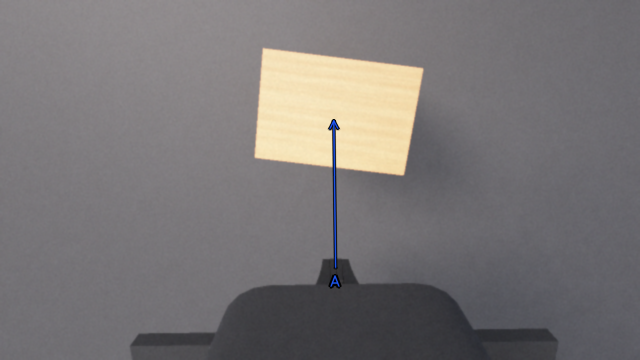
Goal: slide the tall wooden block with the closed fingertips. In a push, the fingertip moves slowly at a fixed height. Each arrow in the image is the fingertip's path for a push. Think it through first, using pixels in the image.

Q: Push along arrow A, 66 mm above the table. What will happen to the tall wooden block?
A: Center of mass: (332, 104)
Path: (335, 267) to (333, 120)
The push is 66 mm up, and the edge of the base is 16 mm past the center of mass.
Tipping takes table friction over about 0.2, and most tables have more.
Answer: It starts to tip over.
